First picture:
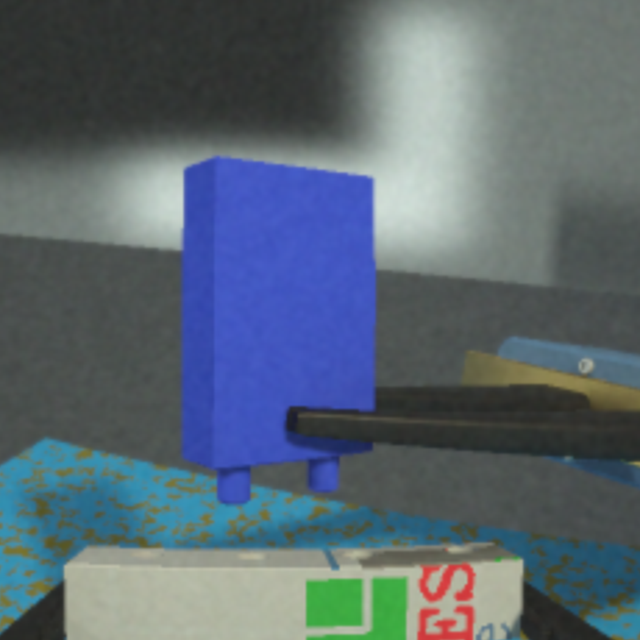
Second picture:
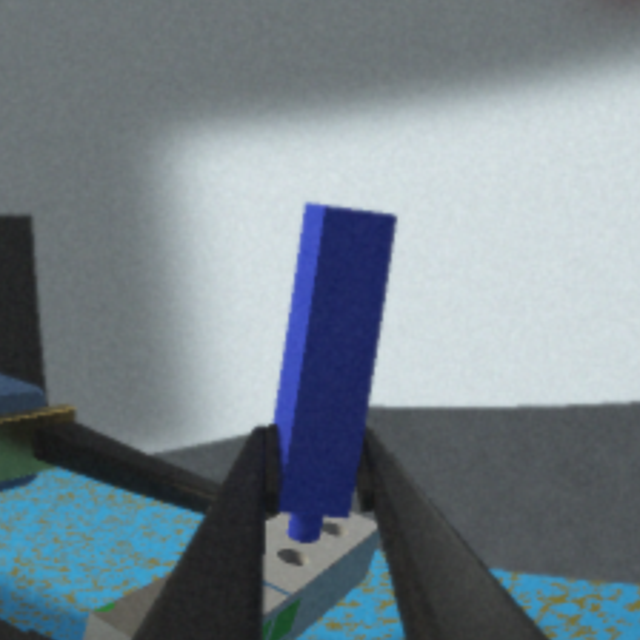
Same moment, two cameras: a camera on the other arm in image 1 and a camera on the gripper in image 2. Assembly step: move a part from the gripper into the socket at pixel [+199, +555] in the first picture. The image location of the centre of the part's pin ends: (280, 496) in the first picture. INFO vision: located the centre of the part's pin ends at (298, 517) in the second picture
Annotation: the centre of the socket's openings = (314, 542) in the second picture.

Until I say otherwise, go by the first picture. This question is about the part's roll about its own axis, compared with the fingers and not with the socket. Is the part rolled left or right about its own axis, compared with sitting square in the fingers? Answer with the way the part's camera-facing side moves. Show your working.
Across its tip, its midline runs from (220, 503) to (334, 488)
Square in the fingers, that would run from (218, 503) to (336, 488)
So it's rolled about 3° right
Final answer: right
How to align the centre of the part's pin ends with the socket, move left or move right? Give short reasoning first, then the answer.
Tip at (280, 496), socket at (199, 555)
Gap along the axis ≈ 11.9 mm
Pushed straight in, it lands at (279, 555)
Its miss has a component of 80.5 px right
Scale that way ≈ 5.16 px/mm
Offset = 80.5 / 5.16 = 15.6 mm
Final answer: left
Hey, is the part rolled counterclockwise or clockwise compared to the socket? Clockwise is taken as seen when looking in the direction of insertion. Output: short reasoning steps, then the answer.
Across its tip, its midline runs from (220, 503) to (334, 488)
Matched to the socket, that would run from (211, 495) to (348, 495)
So it's rolled about 31° counterclockwise
Final answer: counterclockwise
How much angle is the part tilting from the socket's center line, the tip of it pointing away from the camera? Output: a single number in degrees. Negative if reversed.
7
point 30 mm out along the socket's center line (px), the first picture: (199, 403)
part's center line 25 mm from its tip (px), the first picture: (281, 368)
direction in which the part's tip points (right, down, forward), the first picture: [-0.01, 1.00, -0.05]
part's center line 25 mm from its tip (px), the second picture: (317, 400)
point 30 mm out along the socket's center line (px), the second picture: (351, 421)
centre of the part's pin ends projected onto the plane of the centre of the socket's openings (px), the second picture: (283, 565)
